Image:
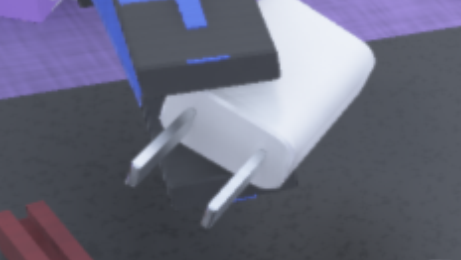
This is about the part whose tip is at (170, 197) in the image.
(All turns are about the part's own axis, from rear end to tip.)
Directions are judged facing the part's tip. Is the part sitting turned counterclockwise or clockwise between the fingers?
Clockwise
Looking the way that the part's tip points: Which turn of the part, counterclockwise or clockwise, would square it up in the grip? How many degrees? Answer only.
Clockwise, 22°
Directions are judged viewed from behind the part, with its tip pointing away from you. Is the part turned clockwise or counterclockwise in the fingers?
Counterclockwise
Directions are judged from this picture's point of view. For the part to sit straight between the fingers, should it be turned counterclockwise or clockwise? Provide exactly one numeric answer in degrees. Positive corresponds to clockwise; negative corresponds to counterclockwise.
-22
